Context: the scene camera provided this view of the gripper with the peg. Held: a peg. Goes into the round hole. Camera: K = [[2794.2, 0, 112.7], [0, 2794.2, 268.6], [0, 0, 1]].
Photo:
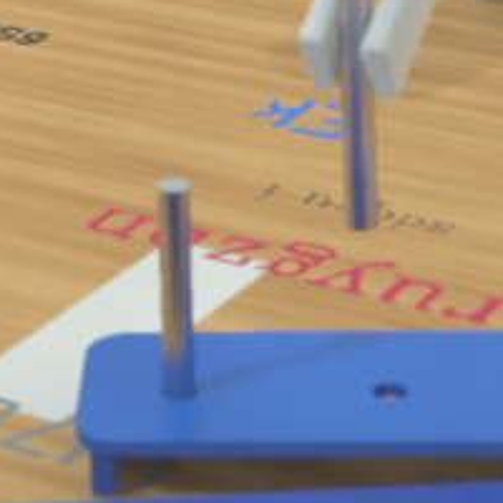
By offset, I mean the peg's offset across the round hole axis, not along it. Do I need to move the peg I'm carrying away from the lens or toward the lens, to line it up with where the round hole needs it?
I need to move it away from the lens.

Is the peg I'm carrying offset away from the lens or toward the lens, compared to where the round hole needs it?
It's offset toward the lens.

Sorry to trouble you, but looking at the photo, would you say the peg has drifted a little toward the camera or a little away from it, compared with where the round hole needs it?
toward

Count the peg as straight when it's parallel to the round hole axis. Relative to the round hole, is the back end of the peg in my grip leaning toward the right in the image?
No

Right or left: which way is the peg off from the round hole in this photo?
It's off to the left.

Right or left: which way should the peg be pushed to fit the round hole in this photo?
It should be pushed to the right.
